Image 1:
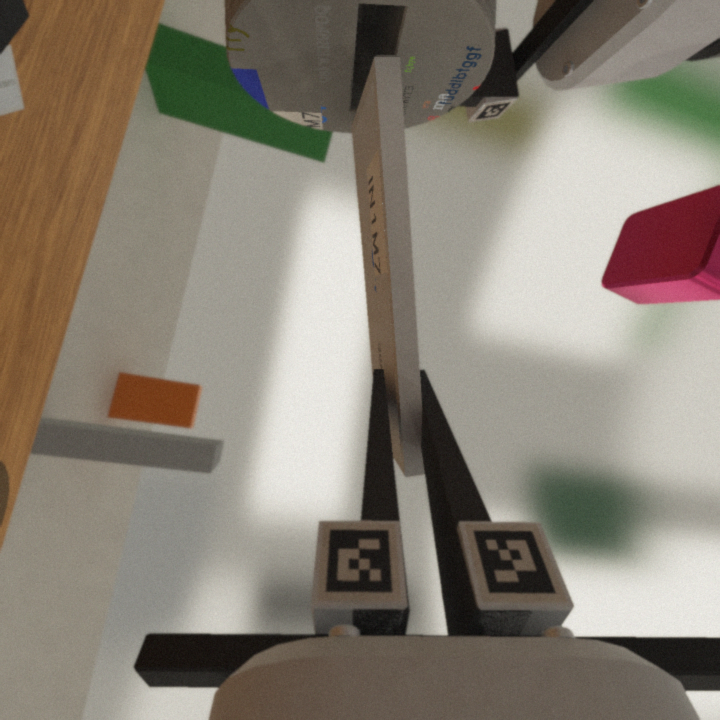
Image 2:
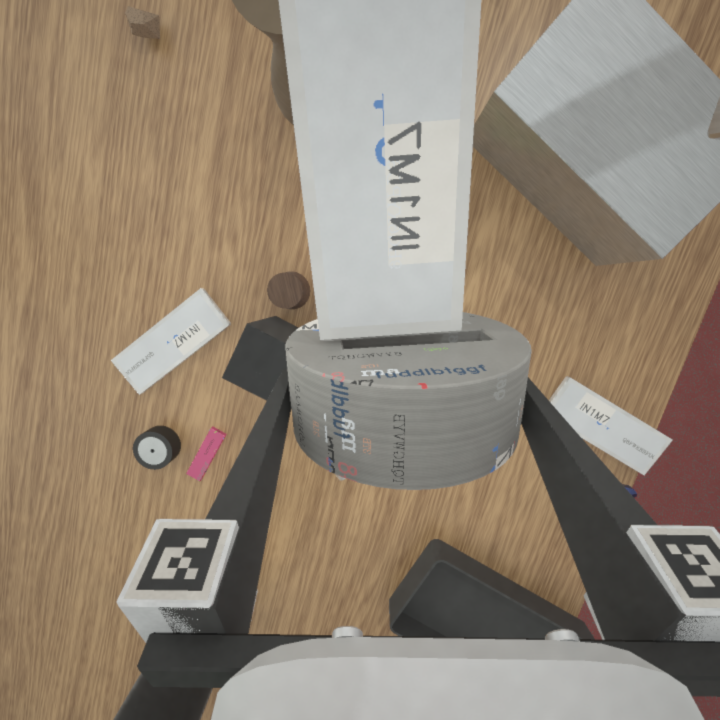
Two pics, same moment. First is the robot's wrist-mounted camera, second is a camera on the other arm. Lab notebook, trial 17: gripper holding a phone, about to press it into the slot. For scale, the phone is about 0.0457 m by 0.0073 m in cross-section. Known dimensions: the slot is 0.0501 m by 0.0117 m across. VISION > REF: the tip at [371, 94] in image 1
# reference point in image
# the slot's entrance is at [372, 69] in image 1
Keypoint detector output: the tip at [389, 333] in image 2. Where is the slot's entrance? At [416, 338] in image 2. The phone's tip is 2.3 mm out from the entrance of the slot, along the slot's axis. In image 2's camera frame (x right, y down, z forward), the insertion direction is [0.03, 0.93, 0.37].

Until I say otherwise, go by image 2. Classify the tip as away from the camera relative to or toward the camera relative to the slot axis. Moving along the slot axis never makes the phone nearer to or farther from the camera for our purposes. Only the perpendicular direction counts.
Toward

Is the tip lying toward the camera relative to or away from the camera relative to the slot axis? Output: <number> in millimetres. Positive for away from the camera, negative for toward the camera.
-2.6

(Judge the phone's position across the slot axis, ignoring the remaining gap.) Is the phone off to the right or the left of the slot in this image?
The left

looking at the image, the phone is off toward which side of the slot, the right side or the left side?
the left side

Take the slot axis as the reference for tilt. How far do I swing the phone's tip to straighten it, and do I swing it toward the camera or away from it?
6°, toward the camera

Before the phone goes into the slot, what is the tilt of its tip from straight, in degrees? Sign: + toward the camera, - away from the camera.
-6°

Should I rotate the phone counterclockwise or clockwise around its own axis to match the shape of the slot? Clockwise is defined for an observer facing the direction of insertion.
Counterclockwise

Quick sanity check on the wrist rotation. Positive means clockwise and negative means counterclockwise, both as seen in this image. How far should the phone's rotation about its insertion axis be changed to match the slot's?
-6°

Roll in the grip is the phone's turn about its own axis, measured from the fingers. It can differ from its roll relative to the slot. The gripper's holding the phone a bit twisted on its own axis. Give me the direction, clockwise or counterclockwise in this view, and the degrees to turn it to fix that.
Counterclockwise, 9°

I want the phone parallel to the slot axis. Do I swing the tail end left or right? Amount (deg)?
Right, 2°

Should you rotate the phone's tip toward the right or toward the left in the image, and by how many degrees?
Toward the left, 2°
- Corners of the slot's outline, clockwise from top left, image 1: [358, 5], [405, 7], [381, 111], [350, 110]
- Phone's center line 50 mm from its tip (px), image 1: [382, 247]
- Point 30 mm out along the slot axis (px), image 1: [371, 170]
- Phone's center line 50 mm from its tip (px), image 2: [384, 166]
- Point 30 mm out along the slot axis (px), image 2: [419, 246]
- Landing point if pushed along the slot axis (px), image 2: [389, 340]
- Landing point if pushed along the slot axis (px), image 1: [371, 86]

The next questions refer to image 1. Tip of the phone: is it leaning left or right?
Left.

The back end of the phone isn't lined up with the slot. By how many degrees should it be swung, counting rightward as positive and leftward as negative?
-5°
